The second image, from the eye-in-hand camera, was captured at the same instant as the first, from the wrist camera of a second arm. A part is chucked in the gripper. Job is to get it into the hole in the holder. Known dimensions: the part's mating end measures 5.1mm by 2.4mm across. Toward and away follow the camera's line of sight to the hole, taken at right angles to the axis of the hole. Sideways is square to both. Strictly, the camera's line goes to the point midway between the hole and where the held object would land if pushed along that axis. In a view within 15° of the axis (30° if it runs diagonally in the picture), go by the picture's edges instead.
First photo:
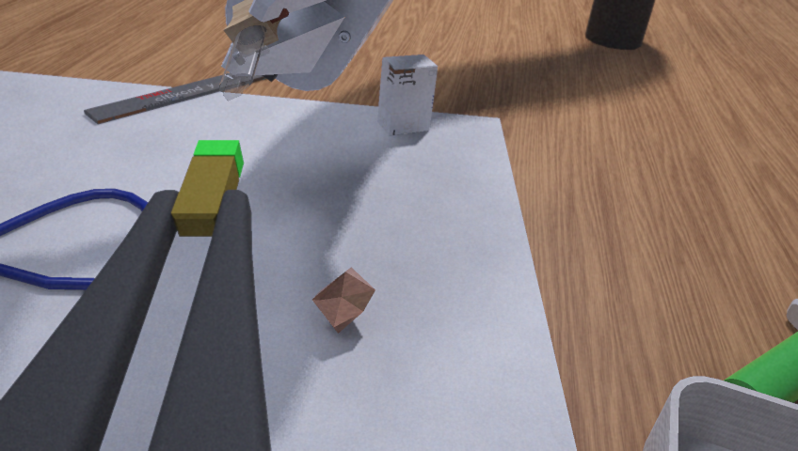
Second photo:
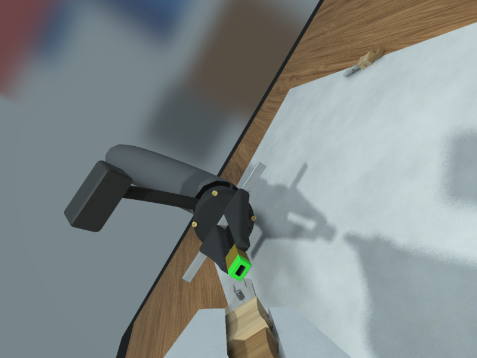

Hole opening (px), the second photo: [240, 270]
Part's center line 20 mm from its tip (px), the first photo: [244, 55]
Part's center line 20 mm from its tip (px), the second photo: [243, 303]
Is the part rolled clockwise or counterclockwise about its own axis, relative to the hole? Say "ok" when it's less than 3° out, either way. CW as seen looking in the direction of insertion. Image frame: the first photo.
Clockwise
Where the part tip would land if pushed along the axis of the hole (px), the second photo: [234, 266]
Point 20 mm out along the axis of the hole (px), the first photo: [236, 106]
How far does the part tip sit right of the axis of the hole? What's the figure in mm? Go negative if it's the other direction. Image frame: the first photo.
-1.9
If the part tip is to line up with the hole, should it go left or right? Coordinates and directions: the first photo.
Right
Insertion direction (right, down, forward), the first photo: [0.00, 0.70, -0.71]
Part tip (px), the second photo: [239, 282]
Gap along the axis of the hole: 19.9 mm
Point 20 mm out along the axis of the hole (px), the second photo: [245, 287]
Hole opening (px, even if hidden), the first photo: [222, 150]
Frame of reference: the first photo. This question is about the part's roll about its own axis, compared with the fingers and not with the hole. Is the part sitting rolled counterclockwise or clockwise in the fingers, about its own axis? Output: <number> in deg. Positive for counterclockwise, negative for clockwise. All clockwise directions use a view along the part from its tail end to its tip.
32
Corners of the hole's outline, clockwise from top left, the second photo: [241, 264], [245, 267], [239, 276], [235, 273]
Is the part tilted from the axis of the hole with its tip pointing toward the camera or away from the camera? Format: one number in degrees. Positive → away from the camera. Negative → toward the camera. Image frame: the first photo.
2
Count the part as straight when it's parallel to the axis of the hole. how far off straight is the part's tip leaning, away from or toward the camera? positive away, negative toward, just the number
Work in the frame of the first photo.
+2°
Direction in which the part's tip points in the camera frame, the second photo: [-0.08, -0.03, 1.00]
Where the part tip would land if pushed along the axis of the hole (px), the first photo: [217, 138]
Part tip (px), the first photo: [232, 94]
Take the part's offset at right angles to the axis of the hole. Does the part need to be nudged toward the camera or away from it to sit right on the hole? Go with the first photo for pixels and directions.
Away from it
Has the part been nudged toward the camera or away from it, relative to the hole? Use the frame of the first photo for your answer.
Toward it
